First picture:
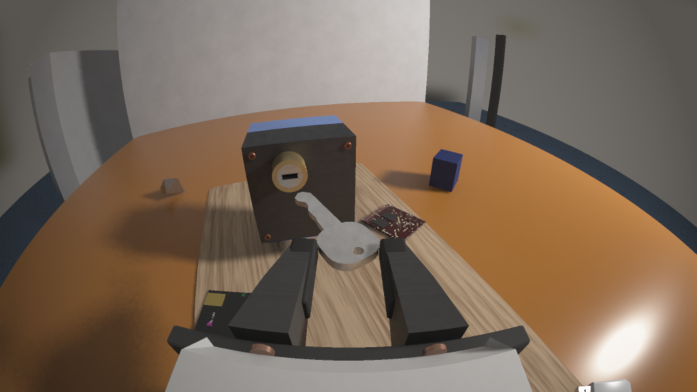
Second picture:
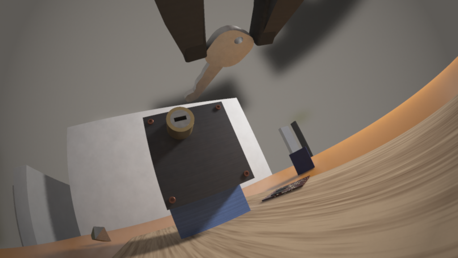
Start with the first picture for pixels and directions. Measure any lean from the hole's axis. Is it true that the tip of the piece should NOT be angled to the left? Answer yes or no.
yes

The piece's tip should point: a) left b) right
b

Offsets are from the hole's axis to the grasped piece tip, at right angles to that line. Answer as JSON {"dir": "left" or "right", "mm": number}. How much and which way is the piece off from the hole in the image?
{"dir": "right", "mm": 4}

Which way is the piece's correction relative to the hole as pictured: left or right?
Left

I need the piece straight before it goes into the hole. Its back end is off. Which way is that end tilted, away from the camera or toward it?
Away from the camera.

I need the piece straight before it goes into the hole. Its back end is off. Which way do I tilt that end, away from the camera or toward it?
Toward the camera.
